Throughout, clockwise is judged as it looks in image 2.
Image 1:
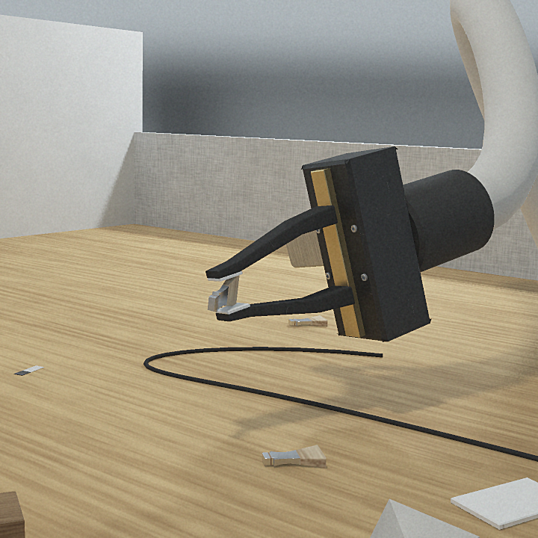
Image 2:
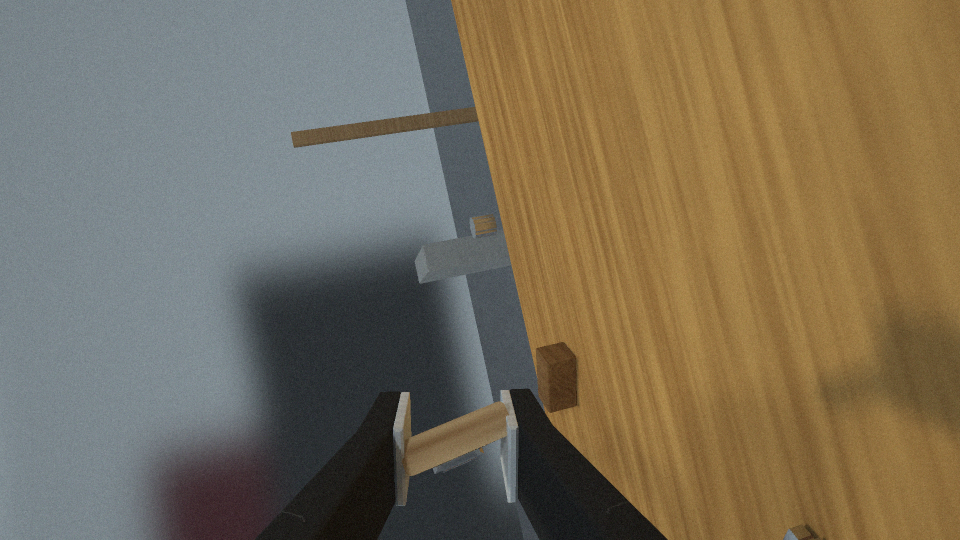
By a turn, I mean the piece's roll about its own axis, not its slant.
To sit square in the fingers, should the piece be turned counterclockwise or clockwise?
Clockwise
